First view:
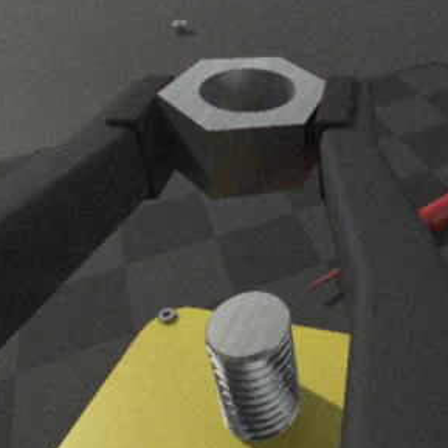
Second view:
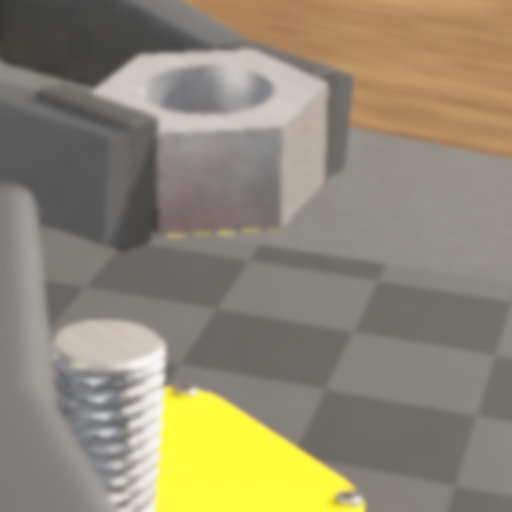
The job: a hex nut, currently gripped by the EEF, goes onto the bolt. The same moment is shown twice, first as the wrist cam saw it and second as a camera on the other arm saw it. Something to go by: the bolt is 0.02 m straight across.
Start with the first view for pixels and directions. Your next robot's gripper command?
Swing the hex nut's top 6 degrees left, pivoting on its leading end. Move the hex nut 6.5 mm left and 19.0 mm to the near side. Then guide it straight on.

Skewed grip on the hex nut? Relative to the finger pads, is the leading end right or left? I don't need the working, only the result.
left
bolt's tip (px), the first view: (247, 322)
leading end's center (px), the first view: (249, 153)
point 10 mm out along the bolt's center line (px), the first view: (242, 291)
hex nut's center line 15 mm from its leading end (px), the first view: (248, 96)
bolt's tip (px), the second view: (108, 341)
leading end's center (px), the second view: (208, 189)
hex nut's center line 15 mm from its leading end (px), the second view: (207, 101)
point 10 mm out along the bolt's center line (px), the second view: (111, 288)
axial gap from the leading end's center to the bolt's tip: 33.6 mm
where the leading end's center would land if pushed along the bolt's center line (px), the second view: (194, 381)
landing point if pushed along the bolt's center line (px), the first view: (265, 259)

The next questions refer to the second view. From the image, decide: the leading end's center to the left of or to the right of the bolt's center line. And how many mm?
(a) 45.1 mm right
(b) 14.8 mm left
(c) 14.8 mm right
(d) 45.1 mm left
c
